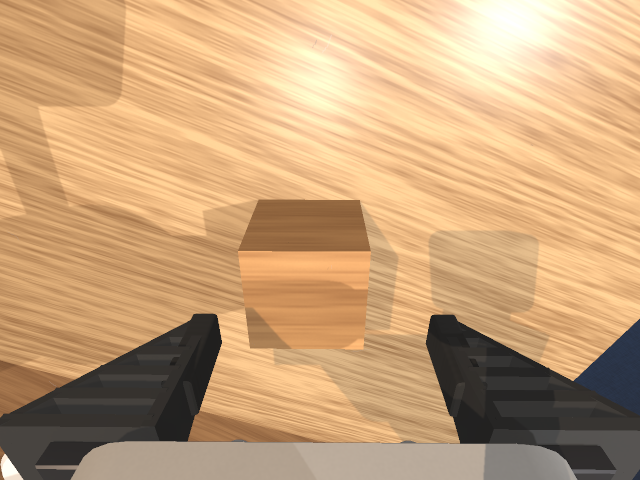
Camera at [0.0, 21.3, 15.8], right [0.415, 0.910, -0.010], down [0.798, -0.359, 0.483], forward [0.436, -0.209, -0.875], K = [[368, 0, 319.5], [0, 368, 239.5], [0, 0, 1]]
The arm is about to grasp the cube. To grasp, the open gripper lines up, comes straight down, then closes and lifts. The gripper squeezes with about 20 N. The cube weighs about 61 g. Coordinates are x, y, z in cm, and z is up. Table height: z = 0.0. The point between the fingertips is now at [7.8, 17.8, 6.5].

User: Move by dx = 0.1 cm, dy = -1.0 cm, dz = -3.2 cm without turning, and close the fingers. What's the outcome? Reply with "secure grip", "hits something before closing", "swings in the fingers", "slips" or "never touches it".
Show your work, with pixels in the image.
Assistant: Open fingertips: [219, 284] and [386, 285]
Their height above the table: 3.3 cm
Way in: clear.
The fingers overlap it by 1.3 cm from their tips.
Width at the pads: 4.6 cm
Once gripped, the pads press on it head-on.
Weight: about 61 g
Center of mass: [307, 270], 0.1 cm horizontally from the middle of where it's gripped
The pads can hold that.
Answer: secure grip

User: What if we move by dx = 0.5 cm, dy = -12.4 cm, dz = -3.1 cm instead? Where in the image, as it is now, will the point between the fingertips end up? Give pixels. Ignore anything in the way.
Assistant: [93, 371]

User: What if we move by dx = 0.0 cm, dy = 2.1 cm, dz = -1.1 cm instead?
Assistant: [378, 288]

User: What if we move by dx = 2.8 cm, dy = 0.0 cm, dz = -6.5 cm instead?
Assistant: [345, 279]

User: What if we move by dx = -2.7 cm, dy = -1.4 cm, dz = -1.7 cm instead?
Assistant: [256, 255]

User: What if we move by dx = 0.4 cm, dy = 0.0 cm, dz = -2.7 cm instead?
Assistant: [328, 290]

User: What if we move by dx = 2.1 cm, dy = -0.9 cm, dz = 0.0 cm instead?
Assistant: [325, 376]

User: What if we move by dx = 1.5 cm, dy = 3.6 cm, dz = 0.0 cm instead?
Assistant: [440, 326]

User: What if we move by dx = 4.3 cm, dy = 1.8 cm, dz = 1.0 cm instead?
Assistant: [420, 419]
